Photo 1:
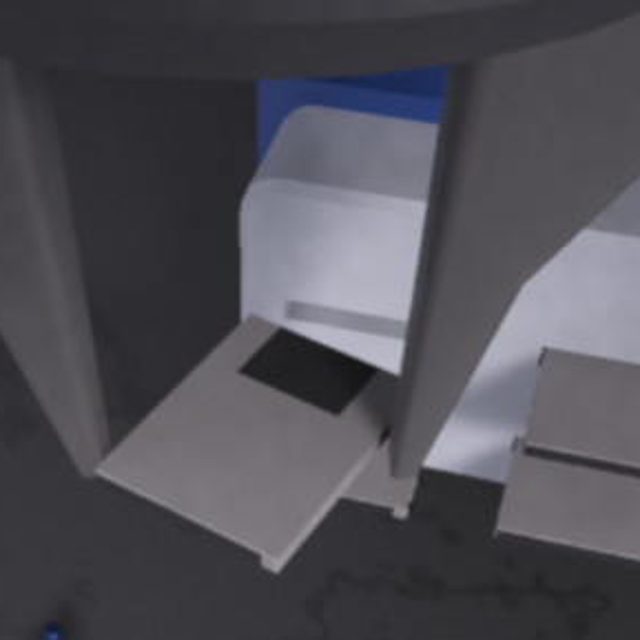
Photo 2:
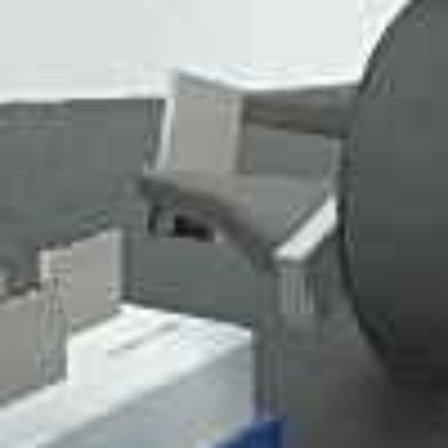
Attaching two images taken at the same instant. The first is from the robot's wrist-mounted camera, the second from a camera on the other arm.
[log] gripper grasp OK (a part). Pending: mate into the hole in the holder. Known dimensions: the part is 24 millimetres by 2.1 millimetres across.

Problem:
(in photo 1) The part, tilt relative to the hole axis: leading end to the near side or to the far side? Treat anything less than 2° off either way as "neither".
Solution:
near side
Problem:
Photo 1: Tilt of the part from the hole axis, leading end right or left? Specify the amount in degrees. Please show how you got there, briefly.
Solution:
Leading end at [334, 354]
30 mm back along its center line: [193, 509]
If it were straight, that would be at [266, 531]
The difference has a component of 77.2 px left
At about 9.32 px/mm, that's 77.2 / 9.32 = 8.3 mm
Its tail end leans asin(8.3 / 30) = 16° that way, so its leading end points right
Final answer: right, 16°
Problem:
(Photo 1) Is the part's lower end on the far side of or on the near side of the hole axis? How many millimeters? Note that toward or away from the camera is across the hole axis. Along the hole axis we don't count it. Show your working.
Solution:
Photo 1: leading end at [334, 354], hole at [367, 324]
Photo 2: leading end at [186, 238], hole at [142, 340]
Let g be the gap along the axis, d the offset away from photo 1's camera, and s the offset to the right in photo 1
s ≈ -2.7 mm
In photo 1 it looks 4.4 mm out along the axis: 0.58 g + 0.81 d + 0.01 s = 4.4
In photo 2 it looks 19.9 mm out along the axis: 0.95 g + 0.24 d - 0.2 s = 19.9
Solving: g = 23.2 mm, d = -11.1 mm
Final answer: near side, 11.1 mm
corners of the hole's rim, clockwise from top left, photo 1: [284, 298], [455, 330], [451, 349], [284, 318]
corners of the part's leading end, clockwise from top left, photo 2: [147, 232], [214, 241], [222, 242], [155, 234]
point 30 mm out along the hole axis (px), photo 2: [139, 198]
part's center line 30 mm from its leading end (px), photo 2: [207, 89]
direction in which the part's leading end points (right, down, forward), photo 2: [-0.14, 0.99, -0.07]
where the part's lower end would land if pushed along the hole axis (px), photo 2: [188, 349]
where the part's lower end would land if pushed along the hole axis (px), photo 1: [377, 244]
